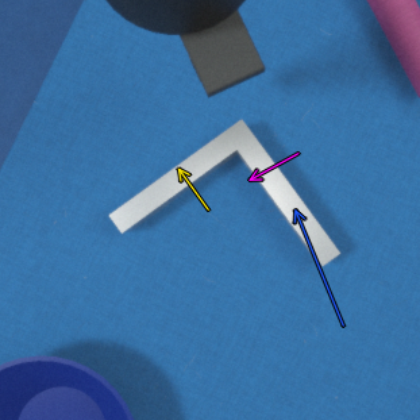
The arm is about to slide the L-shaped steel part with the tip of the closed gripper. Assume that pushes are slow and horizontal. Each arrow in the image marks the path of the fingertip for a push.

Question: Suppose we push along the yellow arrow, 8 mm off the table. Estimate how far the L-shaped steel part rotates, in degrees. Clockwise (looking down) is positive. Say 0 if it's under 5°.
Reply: 13
